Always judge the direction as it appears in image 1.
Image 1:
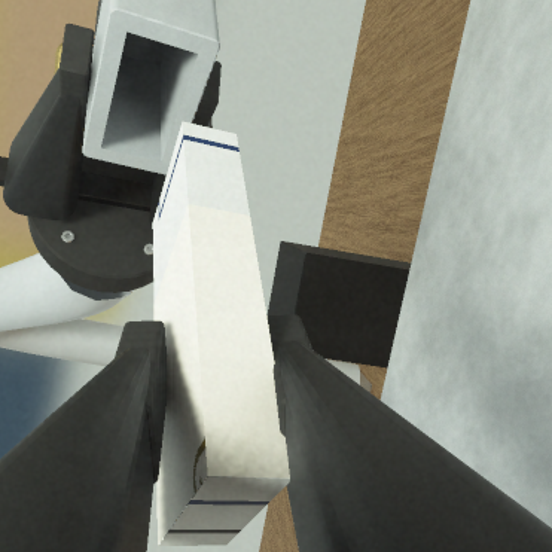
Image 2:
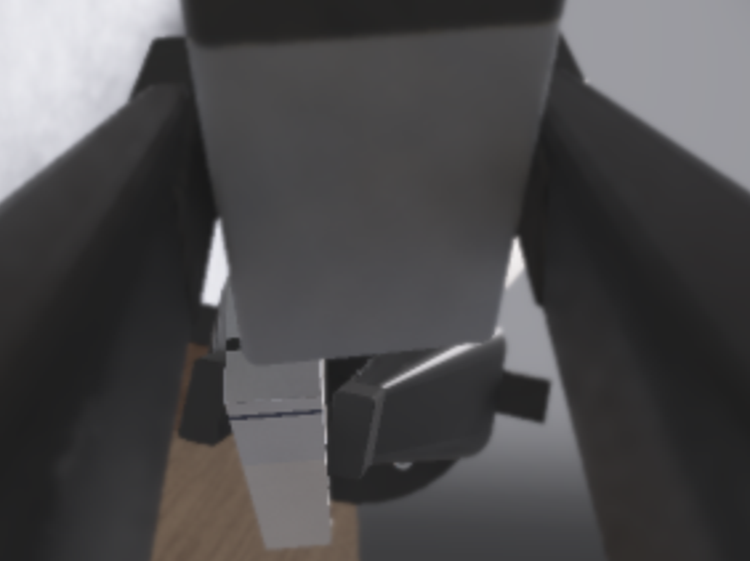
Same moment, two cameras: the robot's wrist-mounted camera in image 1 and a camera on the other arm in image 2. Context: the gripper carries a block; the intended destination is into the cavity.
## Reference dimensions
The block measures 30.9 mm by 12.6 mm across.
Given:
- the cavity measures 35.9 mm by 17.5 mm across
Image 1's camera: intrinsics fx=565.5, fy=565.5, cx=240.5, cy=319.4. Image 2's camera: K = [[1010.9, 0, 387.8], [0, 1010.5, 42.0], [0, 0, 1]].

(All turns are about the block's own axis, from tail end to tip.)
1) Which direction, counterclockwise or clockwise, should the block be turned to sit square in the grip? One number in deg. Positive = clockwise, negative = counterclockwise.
-18.2
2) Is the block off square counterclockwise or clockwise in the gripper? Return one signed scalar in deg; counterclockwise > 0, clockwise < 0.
-18.2
